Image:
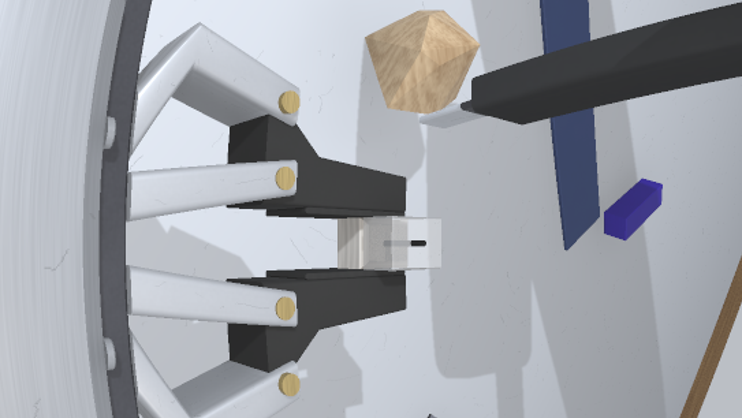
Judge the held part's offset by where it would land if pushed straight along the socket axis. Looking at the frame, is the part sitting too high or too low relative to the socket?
Too high
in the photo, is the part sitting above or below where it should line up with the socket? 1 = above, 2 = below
1
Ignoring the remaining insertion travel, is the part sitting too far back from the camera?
No.
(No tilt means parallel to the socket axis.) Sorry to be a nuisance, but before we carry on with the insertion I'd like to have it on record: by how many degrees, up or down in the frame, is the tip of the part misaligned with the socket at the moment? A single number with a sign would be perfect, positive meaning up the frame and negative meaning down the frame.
-5°
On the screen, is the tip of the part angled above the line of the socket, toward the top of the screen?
No
